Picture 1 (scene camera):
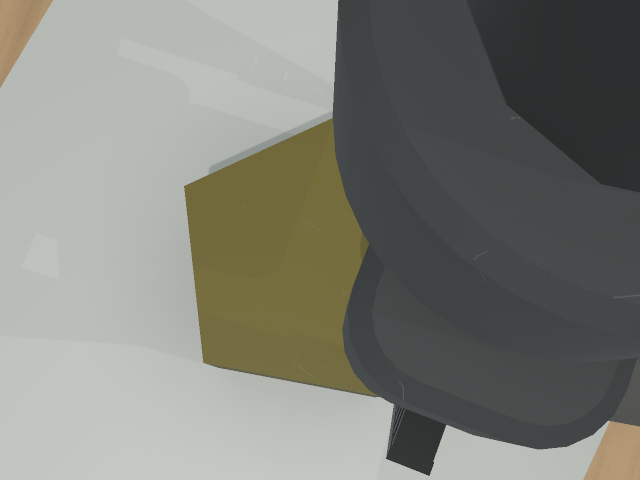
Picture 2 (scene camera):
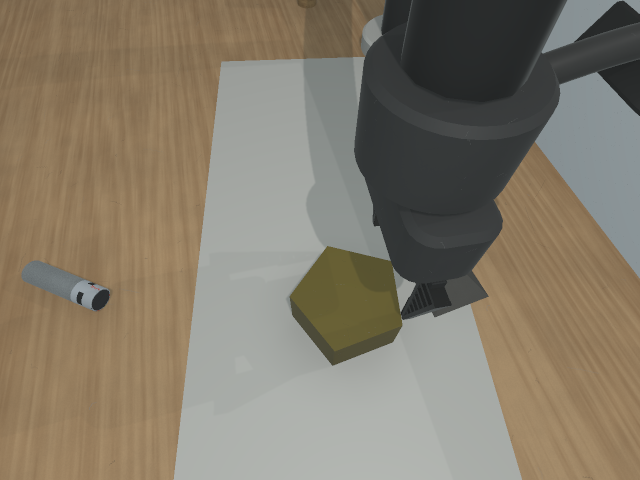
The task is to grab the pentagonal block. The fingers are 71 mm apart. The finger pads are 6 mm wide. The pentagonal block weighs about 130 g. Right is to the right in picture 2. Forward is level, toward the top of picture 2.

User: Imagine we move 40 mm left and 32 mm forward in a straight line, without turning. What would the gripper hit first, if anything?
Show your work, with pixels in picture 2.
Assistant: Path of the gripper's tip: (390, 266) to (333, 229)
Height above the table: 33 mm to 33 mm
After 1 mm, a finger hits the pentagonal block at (399, 309).
Answer: The pentagonal block
